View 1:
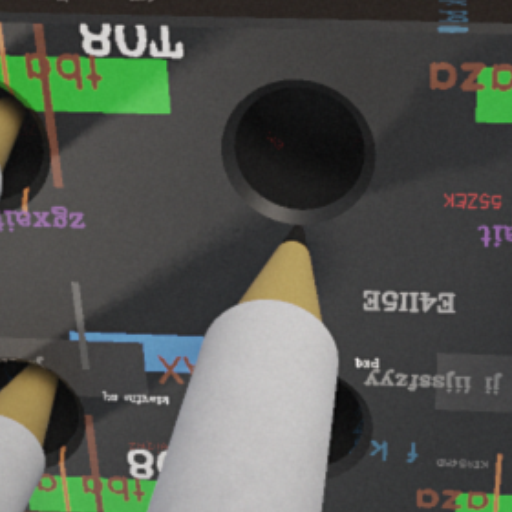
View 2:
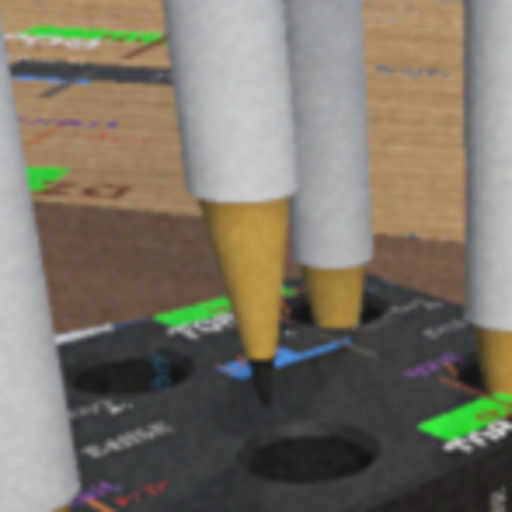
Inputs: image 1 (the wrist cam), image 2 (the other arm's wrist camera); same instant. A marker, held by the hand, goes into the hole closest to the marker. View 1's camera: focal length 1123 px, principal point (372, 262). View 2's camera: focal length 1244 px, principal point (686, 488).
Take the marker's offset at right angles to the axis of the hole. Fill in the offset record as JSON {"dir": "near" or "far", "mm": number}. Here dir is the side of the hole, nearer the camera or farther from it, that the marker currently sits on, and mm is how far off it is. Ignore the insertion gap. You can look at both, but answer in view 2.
{"dir": "far", "mm": 6.6}

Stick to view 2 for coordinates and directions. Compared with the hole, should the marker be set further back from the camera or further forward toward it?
Further forward

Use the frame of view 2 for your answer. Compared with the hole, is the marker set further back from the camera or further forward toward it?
Further back

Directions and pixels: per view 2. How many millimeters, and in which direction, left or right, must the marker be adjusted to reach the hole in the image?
5.6 mm, right
